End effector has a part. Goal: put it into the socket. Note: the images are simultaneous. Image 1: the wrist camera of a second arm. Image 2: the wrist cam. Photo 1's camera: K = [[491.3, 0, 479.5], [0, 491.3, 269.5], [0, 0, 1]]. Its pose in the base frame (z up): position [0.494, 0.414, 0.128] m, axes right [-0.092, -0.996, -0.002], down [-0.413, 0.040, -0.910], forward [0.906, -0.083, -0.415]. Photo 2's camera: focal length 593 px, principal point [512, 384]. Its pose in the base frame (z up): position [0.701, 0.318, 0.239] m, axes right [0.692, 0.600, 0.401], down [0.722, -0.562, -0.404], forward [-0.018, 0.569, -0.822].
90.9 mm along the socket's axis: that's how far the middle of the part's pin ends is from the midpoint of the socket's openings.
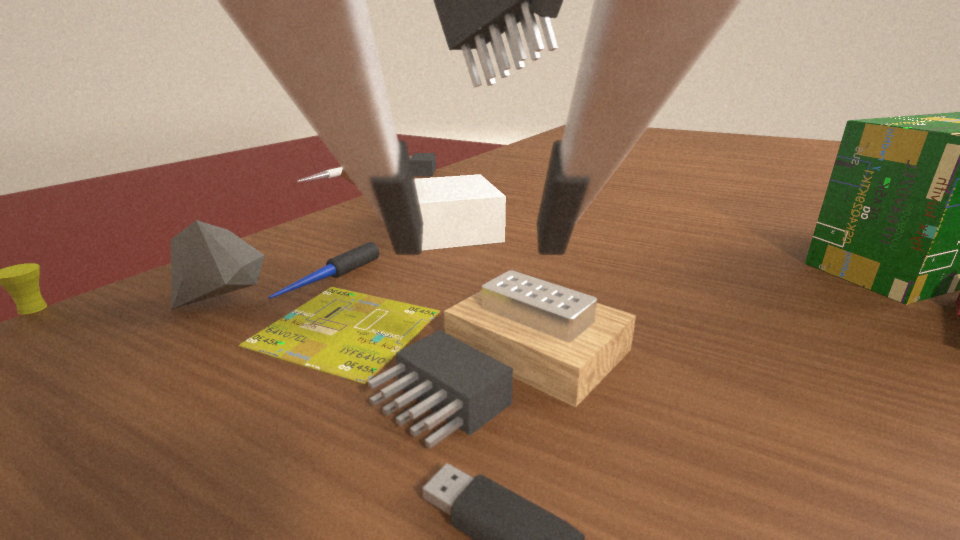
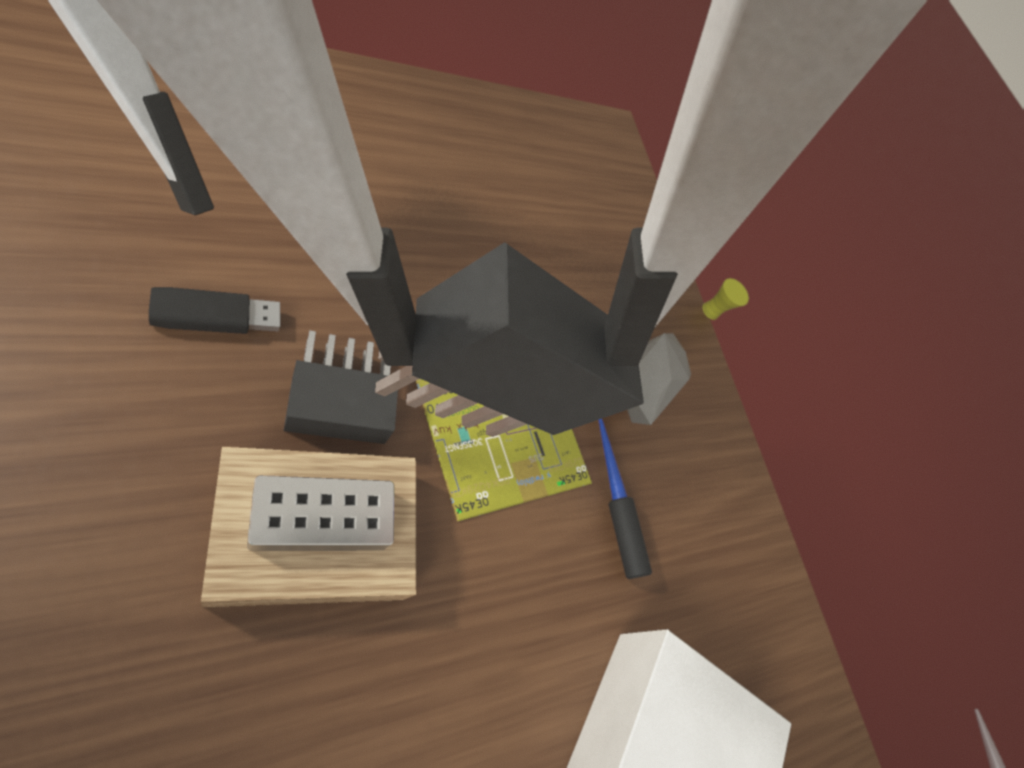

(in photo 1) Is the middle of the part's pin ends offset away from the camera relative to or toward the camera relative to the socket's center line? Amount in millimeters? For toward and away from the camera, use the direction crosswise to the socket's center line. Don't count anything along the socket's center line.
away, 2.1 mm
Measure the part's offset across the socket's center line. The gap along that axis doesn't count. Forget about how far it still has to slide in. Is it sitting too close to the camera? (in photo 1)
No
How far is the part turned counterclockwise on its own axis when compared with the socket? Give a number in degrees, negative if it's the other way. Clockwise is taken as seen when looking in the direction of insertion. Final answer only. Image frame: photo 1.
-4
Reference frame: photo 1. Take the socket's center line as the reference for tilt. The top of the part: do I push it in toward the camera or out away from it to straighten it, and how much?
In toward the camera, 14 degrees
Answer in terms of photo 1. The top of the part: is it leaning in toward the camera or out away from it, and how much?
Out away from the camera, 14 degrees
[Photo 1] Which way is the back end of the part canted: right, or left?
It's canted left.
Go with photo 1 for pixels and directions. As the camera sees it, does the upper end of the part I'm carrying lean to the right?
No
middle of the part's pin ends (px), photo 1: [513, 68]
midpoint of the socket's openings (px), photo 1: [537, 291]
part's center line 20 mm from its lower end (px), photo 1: [497, 14]
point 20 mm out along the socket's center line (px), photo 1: [540, 249]
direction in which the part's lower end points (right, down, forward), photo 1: [0.31, 0.94, 0.14]
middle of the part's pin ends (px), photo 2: [439, 396]
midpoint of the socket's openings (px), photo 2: [326, 510]
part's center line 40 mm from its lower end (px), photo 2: [580, 329]
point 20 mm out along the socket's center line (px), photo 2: [335, 495]
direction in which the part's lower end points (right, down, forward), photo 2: [-0.73, 0.32, 0.60]
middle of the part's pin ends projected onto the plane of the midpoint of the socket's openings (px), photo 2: [362, 495]
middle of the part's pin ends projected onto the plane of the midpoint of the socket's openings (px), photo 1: [508, 288]
